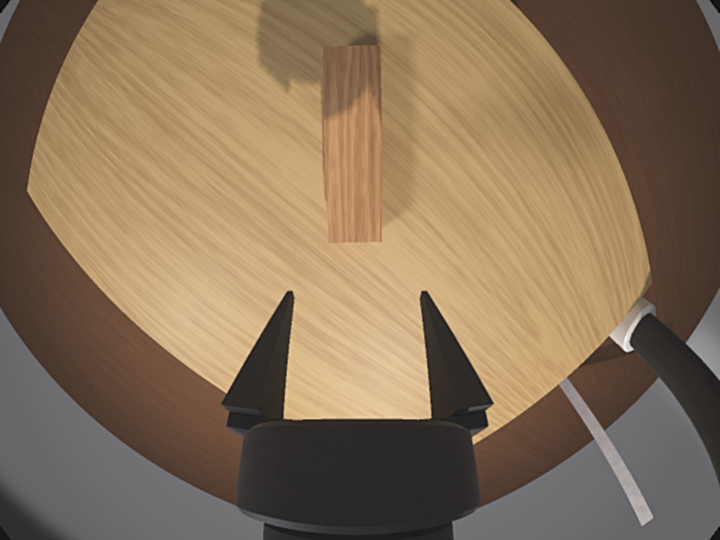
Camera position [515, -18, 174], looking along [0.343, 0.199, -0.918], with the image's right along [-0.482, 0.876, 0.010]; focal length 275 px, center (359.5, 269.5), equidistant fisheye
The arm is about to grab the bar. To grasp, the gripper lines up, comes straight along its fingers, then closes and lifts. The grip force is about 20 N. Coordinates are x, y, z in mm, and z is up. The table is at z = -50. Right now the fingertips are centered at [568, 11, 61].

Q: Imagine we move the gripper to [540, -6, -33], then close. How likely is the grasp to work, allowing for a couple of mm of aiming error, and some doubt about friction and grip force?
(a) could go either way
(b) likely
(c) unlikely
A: b

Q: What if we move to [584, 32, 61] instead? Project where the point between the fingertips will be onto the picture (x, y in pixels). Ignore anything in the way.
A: [377, 335]

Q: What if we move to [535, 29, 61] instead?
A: [428, 252]

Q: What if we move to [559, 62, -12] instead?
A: [422, 267]

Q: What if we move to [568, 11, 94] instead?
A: [357, 338]
